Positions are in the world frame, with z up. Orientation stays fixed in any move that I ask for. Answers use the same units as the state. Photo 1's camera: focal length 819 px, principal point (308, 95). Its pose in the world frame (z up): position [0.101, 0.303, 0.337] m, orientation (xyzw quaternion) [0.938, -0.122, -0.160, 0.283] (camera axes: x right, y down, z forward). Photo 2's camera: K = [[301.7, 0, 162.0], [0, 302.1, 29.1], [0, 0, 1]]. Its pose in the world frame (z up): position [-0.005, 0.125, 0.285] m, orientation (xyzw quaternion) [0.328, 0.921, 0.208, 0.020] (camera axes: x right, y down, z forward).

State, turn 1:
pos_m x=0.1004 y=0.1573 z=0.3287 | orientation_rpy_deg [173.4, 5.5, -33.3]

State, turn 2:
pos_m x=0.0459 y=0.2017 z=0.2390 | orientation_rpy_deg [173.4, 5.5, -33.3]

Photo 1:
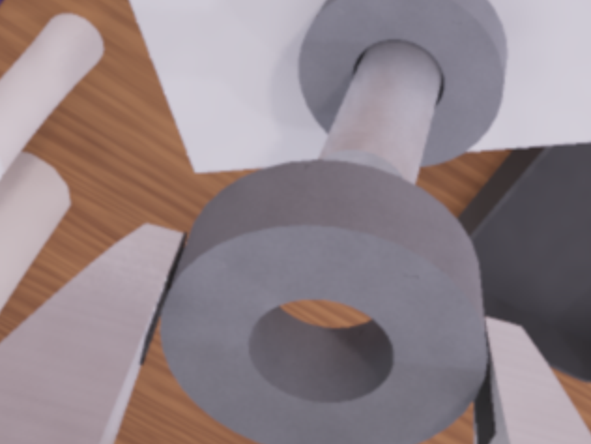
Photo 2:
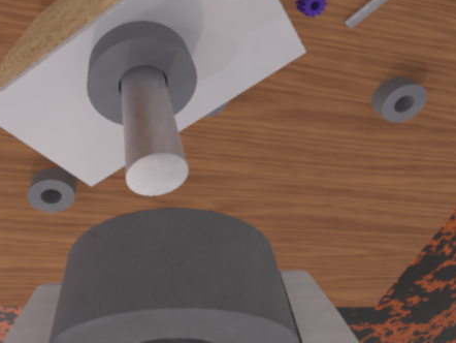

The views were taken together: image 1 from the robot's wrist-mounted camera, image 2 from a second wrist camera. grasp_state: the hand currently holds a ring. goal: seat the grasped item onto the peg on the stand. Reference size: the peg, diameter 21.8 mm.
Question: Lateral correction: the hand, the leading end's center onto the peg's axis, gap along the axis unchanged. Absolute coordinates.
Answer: x=0.0457 y=0.2018 z=0.2390
